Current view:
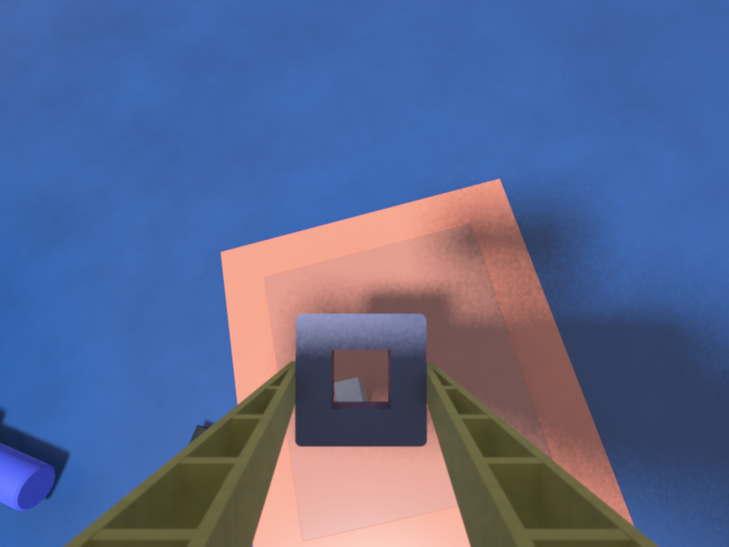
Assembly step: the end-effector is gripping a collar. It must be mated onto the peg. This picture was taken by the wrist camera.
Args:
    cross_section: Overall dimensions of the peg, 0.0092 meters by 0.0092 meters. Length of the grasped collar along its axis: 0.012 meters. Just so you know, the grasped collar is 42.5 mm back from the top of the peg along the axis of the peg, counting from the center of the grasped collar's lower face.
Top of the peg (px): (348, 392)
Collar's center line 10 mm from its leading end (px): (361, 378)
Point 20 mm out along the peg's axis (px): (337, 383)
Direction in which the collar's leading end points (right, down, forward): [0.00, 0.06, 1.00]
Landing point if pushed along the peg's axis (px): (377, 395)
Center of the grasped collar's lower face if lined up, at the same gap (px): (323, 370)

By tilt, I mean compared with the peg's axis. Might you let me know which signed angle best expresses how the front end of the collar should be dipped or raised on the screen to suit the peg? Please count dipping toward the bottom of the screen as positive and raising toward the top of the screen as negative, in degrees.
+18°

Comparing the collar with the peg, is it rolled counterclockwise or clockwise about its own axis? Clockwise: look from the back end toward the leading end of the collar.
Clockwise

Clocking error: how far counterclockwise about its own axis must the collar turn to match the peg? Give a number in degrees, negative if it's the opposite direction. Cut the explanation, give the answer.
13

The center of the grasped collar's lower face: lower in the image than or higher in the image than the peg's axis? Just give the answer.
Lower

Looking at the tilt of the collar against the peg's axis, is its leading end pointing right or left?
Left

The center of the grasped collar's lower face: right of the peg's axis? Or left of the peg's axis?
Right

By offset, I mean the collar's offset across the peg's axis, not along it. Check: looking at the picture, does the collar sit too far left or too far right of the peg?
Too far right
